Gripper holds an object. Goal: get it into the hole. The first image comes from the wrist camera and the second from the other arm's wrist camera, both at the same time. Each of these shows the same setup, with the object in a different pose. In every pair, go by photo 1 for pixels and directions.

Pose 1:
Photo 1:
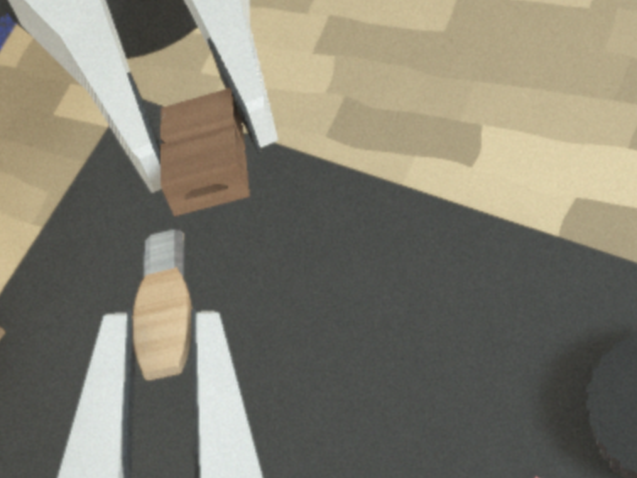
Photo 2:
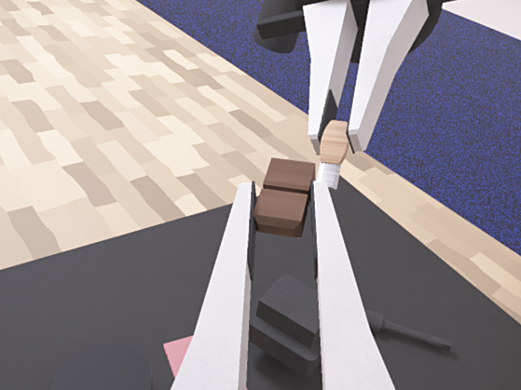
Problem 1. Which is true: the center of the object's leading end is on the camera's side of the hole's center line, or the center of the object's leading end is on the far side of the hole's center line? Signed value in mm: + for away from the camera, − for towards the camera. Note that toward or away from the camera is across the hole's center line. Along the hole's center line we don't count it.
+9.6
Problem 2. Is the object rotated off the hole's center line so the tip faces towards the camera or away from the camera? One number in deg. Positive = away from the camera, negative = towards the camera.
0
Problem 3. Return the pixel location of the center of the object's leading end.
[163, 234]
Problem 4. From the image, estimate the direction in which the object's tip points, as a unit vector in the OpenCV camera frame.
[-0.02, -0.72, 0.69]

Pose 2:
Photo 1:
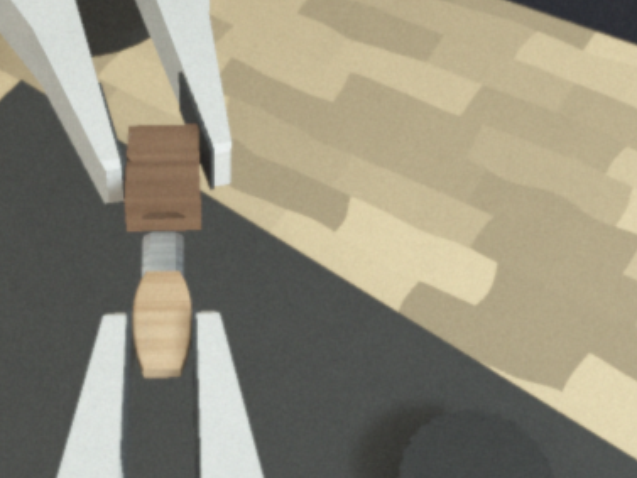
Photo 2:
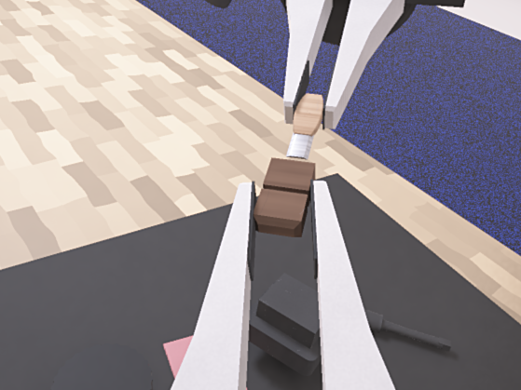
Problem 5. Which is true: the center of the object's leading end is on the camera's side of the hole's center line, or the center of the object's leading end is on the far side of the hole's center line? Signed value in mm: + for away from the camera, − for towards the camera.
0.0
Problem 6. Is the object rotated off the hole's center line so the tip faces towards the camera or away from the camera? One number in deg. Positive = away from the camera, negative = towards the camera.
0
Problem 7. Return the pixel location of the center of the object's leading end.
[163, 234]
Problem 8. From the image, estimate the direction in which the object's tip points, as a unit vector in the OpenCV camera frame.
[-0.02, -0.72, 0.69]

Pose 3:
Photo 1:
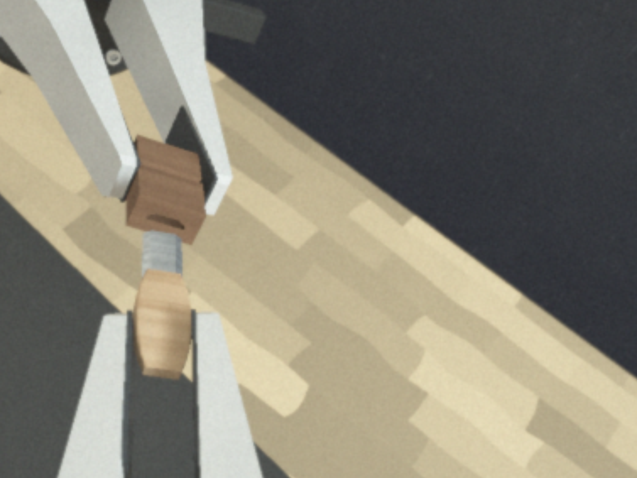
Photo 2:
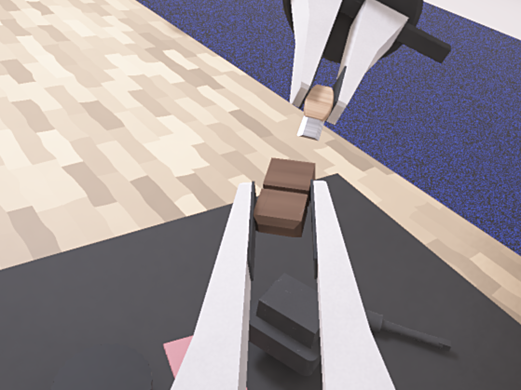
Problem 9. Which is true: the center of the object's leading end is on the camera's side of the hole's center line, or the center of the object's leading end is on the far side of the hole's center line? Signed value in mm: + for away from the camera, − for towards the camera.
-4.6
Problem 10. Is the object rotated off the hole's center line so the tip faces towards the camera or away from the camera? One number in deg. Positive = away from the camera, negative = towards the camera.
-7
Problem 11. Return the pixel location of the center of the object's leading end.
[163, 234]
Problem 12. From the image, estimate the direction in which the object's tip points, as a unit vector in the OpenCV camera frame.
[-0.02, -0.72, 0.69]

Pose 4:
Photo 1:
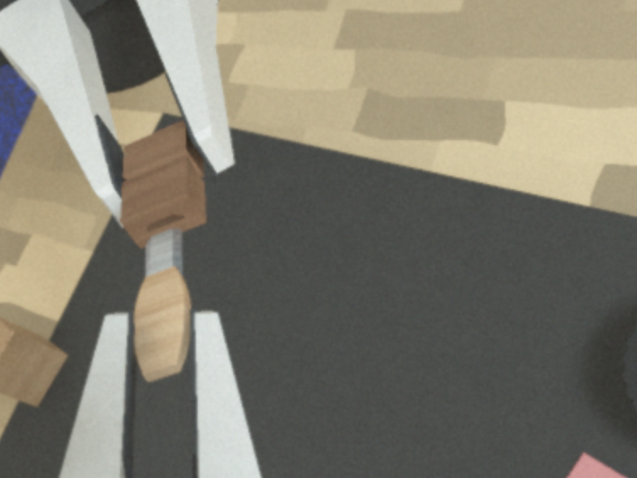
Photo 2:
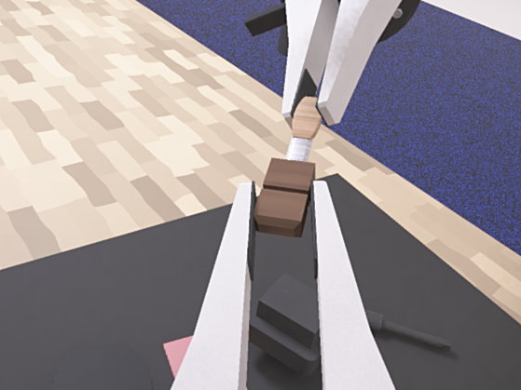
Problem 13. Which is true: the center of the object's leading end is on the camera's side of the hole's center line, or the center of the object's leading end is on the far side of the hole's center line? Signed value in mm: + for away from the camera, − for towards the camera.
0.0
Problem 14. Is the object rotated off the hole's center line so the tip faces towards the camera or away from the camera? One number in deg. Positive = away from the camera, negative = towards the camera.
0
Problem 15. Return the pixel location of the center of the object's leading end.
[162, 234]
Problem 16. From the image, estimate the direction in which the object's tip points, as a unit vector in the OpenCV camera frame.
[-0.02, -0.72, 0.69]

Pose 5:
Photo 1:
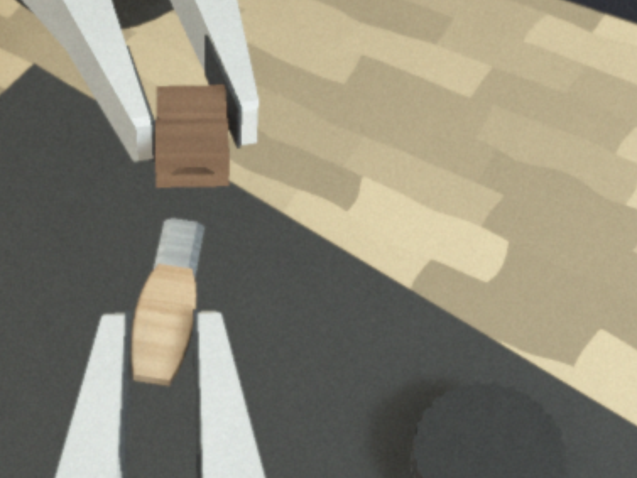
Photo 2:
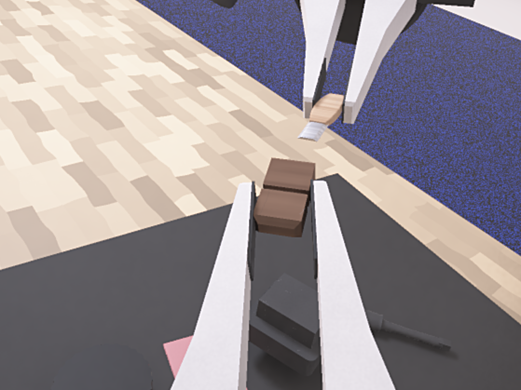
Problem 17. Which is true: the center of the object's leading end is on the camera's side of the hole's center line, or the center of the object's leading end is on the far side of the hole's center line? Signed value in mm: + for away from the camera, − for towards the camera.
0.0
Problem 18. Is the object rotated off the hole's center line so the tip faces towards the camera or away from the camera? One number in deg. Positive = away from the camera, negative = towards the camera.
-10
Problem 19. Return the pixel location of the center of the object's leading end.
[184, 221]
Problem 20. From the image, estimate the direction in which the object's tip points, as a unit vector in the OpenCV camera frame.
[0.15, -0.82, 0.55]
